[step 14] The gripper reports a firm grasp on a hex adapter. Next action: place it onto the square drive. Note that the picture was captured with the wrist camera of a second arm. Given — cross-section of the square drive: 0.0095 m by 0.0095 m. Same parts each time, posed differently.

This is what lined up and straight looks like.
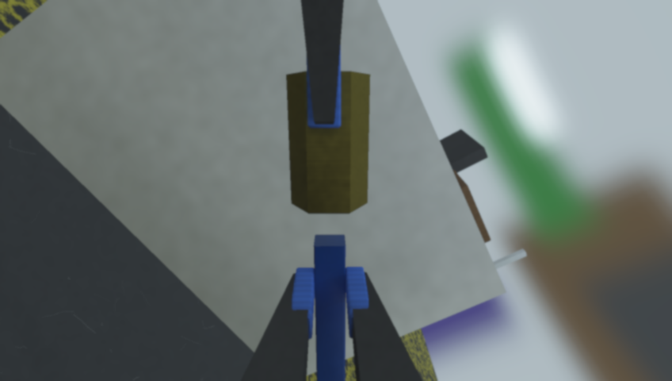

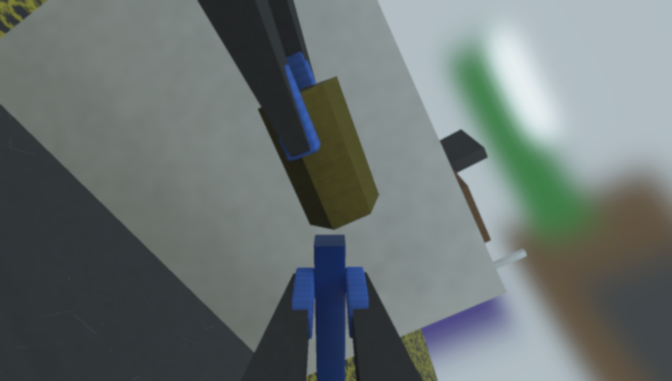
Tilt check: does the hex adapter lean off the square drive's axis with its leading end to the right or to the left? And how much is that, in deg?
21 degrees right

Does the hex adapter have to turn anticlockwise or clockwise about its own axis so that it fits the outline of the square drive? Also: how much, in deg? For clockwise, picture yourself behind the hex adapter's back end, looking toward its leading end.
9 degrees clockwise

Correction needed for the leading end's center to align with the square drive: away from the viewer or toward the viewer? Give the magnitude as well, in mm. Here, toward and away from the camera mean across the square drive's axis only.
0.5 mm toward

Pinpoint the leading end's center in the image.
[345, 210]

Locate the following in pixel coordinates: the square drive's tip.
[329, 240]

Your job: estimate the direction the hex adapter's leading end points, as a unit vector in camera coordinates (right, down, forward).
[0.35, 0.87, 0.35]

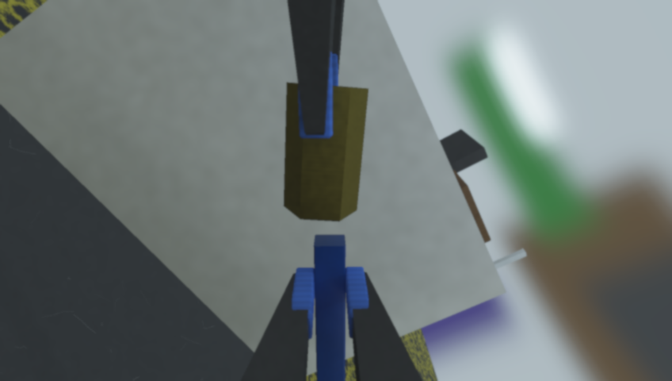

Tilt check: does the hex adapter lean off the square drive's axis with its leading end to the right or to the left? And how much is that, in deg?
4 degrees left

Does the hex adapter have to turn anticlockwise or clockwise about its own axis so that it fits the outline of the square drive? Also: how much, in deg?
1 degree clockwise

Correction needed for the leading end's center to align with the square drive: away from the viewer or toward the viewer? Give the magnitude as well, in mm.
3.6 mm toward

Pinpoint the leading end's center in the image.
[320, 209]

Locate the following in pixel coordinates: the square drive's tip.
[329, 240]

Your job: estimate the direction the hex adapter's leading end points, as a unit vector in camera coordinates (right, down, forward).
[-0.07, 0.95, 0.32]

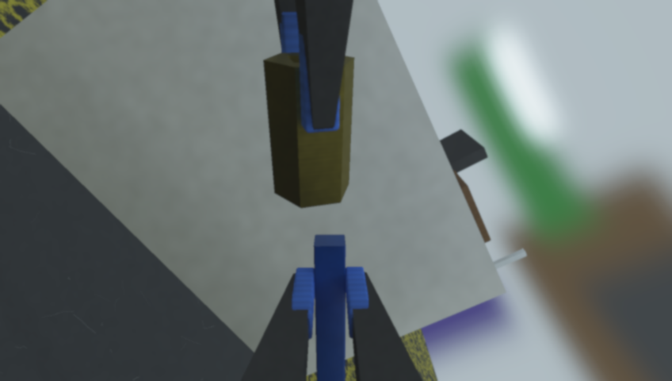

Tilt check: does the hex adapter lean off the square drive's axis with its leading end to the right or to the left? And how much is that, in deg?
1 degree left

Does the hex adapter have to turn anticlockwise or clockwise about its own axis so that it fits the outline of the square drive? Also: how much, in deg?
16 degrees clockwise

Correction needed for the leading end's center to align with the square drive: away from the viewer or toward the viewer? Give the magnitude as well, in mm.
1.3 mm toward

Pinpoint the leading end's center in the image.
[312, 189]

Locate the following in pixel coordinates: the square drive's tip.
[329, 240]

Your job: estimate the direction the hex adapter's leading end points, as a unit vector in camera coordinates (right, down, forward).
[-0.02, 0.86, 0.52]

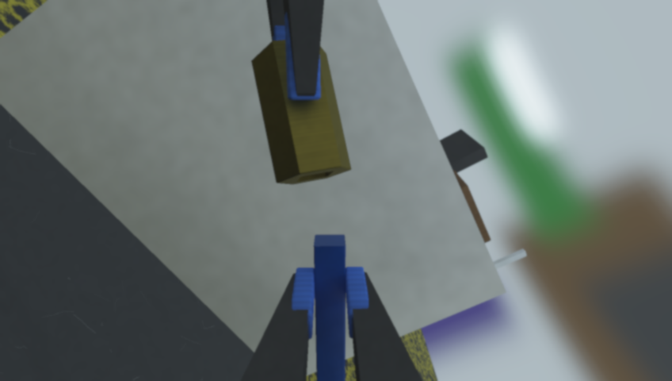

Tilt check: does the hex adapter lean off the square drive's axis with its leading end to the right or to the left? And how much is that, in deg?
11 degrees right

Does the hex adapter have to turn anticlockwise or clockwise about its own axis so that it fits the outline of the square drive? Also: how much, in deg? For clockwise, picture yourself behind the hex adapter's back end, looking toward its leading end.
15 degrees clockwise

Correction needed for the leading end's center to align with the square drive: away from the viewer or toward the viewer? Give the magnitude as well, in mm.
0.3 mm toward

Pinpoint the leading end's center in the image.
[314, 176]

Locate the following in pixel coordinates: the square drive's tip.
[329, 240]

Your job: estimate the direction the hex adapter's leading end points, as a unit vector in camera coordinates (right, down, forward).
[0.21, 0.98, -0.05]

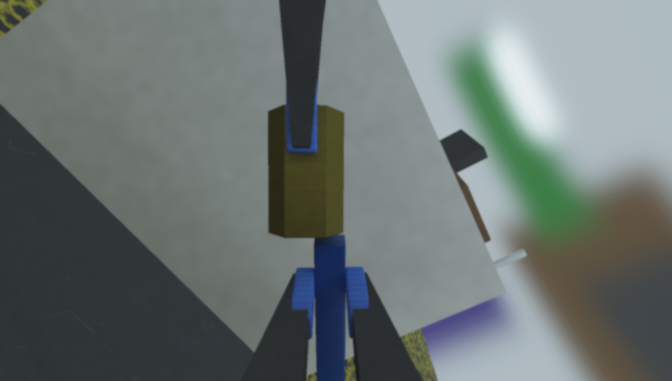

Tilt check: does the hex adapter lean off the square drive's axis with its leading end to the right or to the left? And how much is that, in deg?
1 degree left

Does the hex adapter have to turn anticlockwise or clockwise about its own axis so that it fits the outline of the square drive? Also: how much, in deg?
3 degrees clockwise

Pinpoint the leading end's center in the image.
[306, 233]

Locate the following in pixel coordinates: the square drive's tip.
[329, 240]

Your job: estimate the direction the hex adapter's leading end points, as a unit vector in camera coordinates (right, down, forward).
[-0.01, 1.00, 0.05]

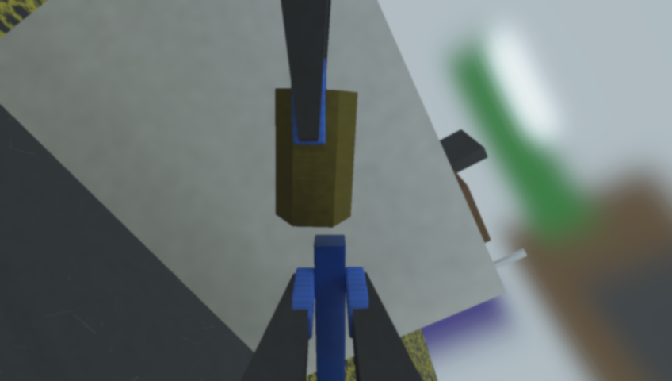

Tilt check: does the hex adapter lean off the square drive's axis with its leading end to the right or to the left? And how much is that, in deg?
3 degrees left

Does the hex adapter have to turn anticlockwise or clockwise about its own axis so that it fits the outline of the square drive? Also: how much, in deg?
2 degrees clockwise

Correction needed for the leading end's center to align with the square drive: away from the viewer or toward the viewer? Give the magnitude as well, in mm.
0.9 mm toward

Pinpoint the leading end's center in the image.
[313, 216]

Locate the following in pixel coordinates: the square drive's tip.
[329, 240]

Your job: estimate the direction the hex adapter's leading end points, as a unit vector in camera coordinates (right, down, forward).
[-0.04, 0.96, 0.27]

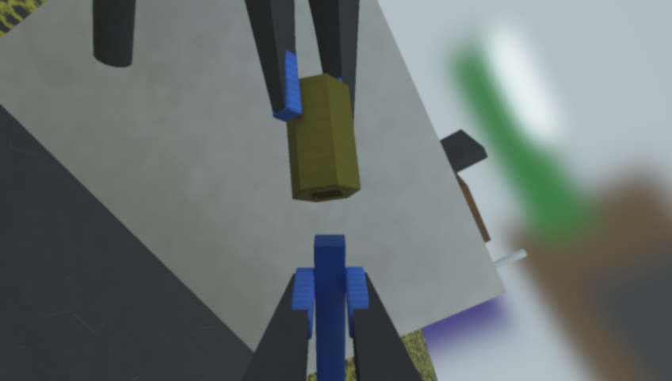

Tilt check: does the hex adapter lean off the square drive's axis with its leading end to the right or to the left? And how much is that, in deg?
5 degrees right

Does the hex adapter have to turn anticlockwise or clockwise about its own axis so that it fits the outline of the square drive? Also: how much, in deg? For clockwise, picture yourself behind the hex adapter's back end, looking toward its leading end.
9 degrees anticlockwise

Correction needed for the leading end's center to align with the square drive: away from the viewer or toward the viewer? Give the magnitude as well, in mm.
8.9 mm toward

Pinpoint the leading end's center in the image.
[326, 194]

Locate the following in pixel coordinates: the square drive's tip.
[329, 240]

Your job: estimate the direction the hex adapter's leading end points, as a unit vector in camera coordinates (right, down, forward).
[0.10, 0.97, -0.21]
